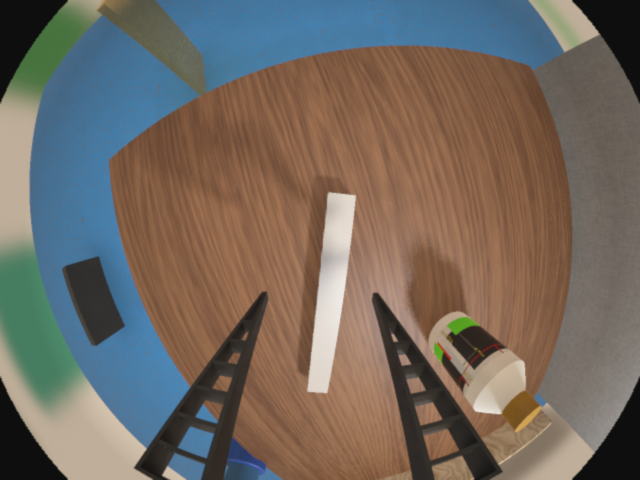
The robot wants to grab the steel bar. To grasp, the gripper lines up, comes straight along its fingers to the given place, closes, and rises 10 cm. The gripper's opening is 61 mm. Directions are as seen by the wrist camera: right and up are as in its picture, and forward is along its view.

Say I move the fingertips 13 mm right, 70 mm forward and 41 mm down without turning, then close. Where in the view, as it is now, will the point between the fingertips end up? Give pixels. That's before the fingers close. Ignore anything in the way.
[334, 319]

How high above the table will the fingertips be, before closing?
18 mm

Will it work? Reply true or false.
true
